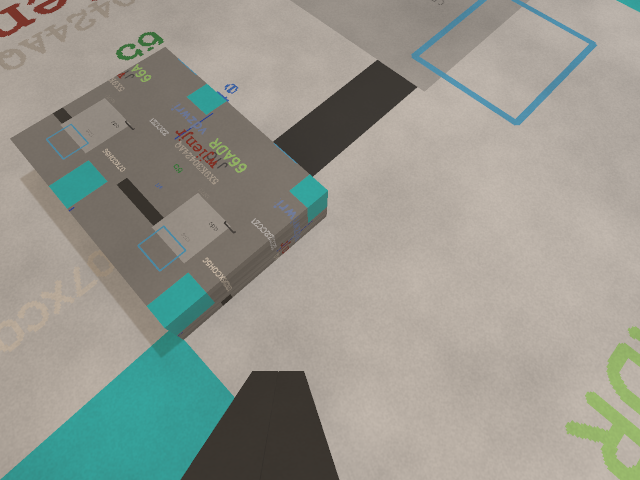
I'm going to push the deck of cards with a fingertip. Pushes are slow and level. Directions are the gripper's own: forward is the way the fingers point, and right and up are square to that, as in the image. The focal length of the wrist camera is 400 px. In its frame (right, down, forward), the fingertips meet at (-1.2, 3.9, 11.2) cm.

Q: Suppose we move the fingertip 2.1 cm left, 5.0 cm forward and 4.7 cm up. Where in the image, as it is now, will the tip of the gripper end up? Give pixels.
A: (225, 172)

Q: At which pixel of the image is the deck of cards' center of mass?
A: (173, 178)

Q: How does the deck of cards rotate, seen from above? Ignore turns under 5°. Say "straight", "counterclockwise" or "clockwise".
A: counterclockwise
